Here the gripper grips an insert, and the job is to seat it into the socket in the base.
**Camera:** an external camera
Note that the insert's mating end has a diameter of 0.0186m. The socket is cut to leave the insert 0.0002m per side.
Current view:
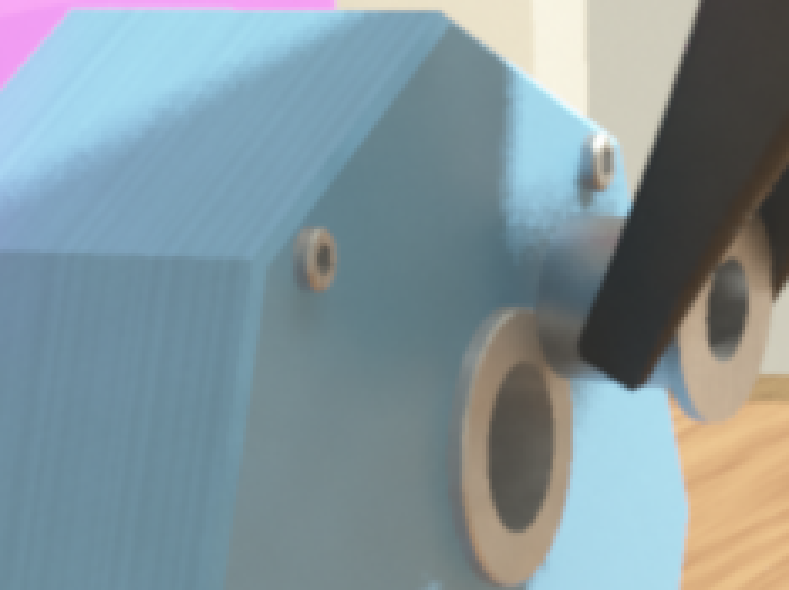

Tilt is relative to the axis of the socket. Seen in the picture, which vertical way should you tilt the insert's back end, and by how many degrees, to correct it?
Up, 3°
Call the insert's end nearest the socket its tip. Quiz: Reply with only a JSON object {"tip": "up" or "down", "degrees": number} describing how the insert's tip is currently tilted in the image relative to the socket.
{"tip": "up", "degrees": 3}
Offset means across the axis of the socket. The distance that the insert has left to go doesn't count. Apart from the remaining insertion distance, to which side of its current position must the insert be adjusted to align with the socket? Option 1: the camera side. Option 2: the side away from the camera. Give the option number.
1
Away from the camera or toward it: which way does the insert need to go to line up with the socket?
toward
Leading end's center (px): x=573, y=295
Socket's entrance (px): x=521, y=447
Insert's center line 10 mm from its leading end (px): x=655, y=303
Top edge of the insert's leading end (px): x=581, y=212
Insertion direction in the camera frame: [-0.89, -0.06, 0.44]
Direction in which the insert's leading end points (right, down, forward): [-0.87, -0.11, 0.48]
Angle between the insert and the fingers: 62°
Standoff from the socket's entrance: 2 mm
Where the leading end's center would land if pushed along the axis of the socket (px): x=557, y=295
